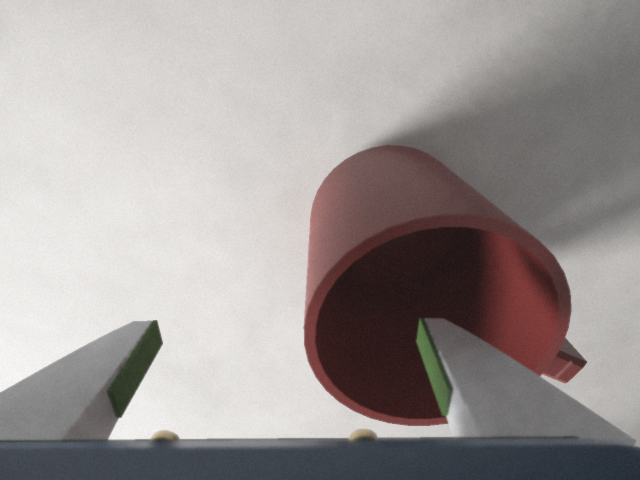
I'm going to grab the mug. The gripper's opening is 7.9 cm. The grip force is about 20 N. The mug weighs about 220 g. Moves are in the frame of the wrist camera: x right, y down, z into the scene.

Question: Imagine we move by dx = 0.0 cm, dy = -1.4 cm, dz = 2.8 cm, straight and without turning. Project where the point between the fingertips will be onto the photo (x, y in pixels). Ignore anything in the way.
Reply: (295, 277)

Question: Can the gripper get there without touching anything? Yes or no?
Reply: Yes

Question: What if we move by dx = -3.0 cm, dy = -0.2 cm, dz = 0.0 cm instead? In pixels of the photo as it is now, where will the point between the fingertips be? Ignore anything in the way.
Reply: (191, 325)

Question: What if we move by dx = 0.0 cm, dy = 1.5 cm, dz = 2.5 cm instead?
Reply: (294, 355)
